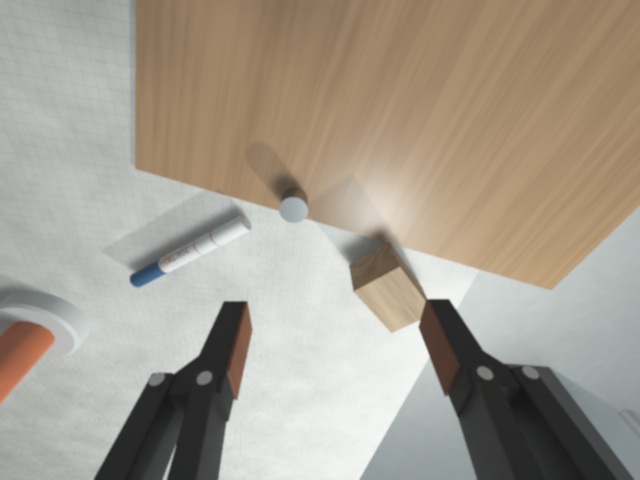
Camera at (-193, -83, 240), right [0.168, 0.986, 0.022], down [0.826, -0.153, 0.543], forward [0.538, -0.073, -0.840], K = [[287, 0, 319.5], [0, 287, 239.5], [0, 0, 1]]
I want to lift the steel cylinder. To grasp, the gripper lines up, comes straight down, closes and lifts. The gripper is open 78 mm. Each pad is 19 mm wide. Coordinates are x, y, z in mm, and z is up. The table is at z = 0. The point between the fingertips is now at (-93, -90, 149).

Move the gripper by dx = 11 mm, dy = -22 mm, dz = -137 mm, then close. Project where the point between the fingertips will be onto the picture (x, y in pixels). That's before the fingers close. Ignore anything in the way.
(302, 208)

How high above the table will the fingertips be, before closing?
12 mm

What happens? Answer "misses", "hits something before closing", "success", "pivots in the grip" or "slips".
success
